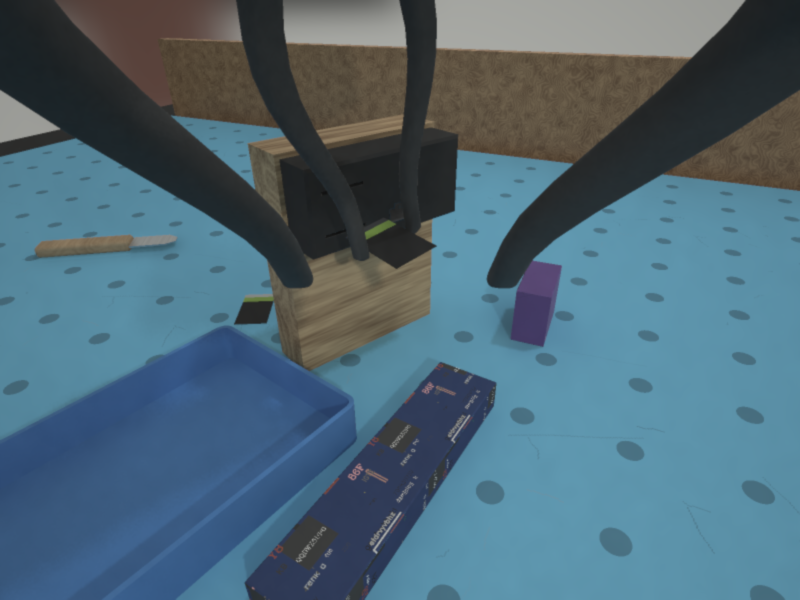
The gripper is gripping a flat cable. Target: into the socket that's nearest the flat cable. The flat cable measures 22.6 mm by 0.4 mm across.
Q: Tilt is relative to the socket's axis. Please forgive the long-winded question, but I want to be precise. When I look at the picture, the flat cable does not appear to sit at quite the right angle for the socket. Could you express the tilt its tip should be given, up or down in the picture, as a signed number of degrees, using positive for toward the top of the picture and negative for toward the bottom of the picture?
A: -2°

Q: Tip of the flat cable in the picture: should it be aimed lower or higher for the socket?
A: lower

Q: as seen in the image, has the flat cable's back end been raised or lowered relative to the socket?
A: it's been lowered.

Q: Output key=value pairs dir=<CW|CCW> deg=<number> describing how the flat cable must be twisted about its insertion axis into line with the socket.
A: dir=CW deg=10

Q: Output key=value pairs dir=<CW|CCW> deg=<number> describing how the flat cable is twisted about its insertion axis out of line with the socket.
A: dir=CCW deg=10

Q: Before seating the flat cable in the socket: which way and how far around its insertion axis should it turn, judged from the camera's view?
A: clockwise 10°

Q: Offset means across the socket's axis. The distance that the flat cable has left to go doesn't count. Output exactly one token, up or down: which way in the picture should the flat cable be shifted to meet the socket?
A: down

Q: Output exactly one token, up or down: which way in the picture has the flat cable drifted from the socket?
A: up

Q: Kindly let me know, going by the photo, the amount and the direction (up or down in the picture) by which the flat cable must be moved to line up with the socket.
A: Down, 5.7 mm
